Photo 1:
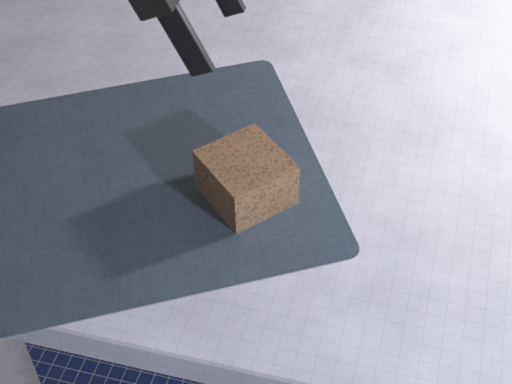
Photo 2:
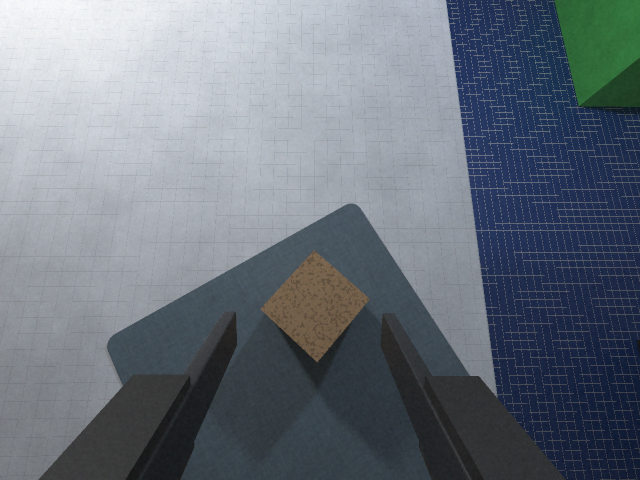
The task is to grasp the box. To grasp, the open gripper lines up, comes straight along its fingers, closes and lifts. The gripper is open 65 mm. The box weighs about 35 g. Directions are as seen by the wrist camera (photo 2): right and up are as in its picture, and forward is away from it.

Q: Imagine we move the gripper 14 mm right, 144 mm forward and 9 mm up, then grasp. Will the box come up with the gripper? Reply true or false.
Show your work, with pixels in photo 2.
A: Open fingertips: [294, 274] and [366, 275]
Their height above the table: 3 mm
Way in: a finger hits the box at [290, 300].
Answer: false
